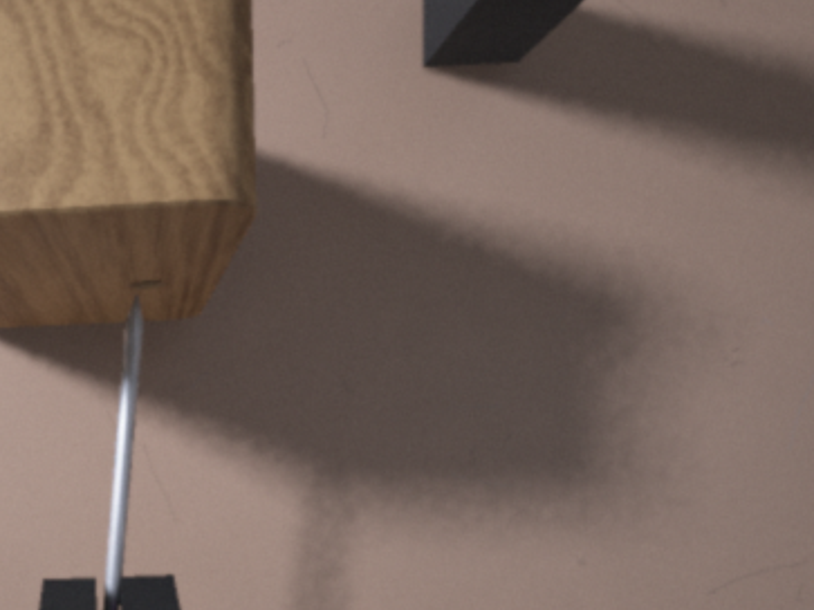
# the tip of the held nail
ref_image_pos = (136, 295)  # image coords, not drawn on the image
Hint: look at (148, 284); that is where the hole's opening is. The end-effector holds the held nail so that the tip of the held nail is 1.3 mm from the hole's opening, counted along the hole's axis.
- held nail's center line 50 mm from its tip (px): (115, 554)
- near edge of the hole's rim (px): (148, 281)
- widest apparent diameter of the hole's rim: 31 px
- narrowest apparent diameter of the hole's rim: 7 px
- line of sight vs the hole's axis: 78.0°
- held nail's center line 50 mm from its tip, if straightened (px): (145, 554)
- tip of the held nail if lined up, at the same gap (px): (148, 291)
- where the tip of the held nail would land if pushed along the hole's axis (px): (136, 288)
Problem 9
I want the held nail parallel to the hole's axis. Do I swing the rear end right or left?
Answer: right
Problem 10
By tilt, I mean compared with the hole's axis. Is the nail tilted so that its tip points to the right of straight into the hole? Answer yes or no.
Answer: yes
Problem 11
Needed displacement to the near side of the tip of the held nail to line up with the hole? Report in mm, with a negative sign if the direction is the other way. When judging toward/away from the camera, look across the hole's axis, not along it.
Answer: 2.6
